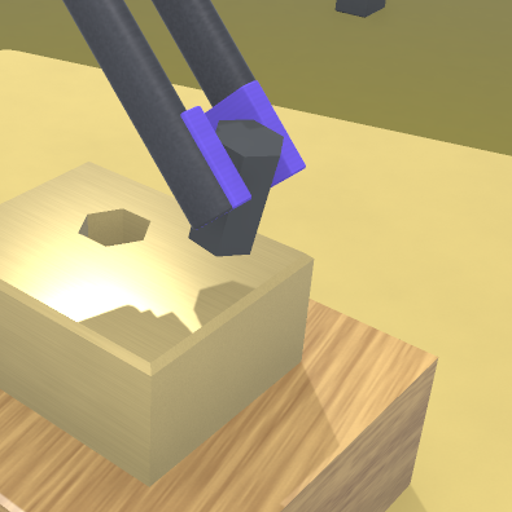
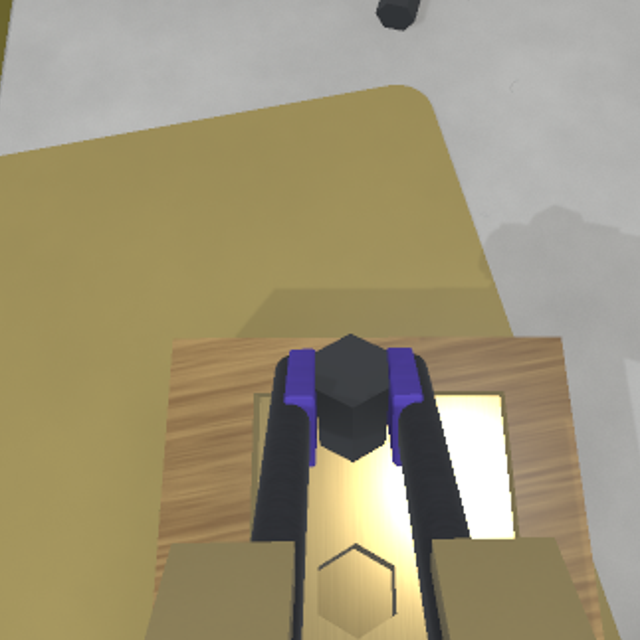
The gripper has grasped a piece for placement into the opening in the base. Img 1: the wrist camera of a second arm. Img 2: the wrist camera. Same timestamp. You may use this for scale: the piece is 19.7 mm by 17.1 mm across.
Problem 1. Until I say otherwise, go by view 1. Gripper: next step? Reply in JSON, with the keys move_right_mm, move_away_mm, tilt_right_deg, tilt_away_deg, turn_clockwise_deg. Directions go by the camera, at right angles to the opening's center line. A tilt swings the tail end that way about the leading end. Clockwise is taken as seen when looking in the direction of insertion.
{"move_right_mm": -30.5, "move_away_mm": 24.2, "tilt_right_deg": -10, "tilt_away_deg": 5, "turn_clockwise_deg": 0}
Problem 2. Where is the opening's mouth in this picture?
(114,227)
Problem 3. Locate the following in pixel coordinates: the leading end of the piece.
(221,236)
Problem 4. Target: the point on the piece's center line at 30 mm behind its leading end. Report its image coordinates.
(247,142)
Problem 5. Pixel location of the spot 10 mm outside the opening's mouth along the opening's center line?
(114,197)
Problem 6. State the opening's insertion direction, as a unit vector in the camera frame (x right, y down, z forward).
[0.00, 0.84, 0.55]
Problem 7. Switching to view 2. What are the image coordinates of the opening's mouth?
(357,590)
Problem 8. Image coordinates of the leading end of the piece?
(352,427)
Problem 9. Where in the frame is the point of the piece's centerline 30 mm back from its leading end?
(351,372)
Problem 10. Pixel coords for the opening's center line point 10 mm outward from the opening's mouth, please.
(358,586)
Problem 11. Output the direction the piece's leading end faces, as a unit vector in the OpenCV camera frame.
[0.02, 0.60, 0.80]
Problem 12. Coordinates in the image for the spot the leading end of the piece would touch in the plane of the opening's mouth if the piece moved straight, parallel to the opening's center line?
(350,438)
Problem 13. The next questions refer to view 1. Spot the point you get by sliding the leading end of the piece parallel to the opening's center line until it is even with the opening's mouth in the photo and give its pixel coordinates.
(219,273)
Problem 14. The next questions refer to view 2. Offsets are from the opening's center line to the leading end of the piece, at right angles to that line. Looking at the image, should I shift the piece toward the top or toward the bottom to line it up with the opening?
Shift it toward the bottom of the image.
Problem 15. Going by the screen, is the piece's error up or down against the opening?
The error is up on the screen.
